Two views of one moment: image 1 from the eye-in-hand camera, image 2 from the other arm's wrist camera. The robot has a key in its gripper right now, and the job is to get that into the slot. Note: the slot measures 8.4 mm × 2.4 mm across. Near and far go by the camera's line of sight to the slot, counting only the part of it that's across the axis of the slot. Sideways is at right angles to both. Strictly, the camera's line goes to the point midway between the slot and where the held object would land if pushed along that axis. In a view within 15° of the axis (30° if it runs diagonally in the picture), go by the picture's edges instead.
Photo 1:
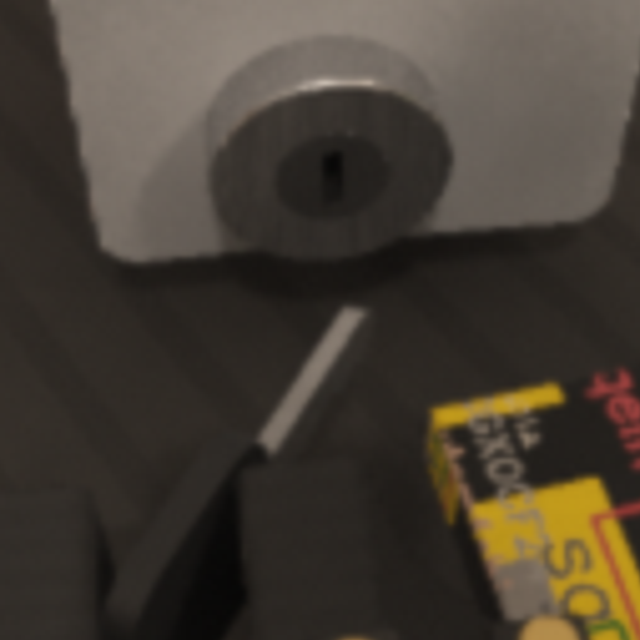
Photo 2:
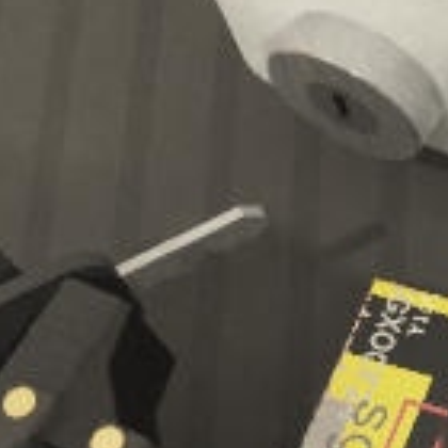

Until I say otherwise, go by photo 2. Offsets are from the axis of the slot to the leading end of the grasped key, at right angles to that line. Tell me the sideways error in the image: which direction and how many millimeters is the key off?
Left, 1.2 mm
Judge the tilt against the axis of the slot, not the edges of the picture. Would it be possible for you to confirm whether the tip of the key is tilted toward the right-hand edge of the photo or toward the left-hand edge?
It is tilted toward the right-hand edge.
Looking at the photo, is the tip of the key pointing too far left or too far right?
It's pointing too far right.
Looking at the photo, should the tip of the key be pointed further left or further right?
It should be pointed further left.
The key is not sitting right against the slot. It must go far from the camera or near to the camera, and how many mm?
Far from the camera, by 2.3 mm.
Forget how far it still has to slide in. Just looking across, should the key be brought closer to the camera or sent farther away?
farther away
